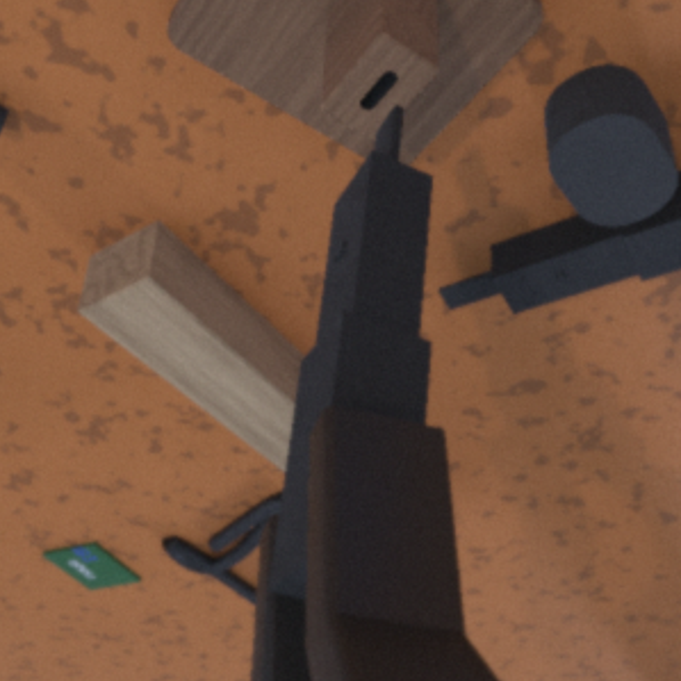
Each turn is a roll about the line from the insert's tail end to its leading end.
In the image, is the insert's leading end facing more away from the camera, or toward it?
away
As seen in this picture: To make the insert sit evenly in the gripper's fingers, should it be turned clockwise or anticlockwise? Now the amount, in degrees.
anticlockwise, 7 deg
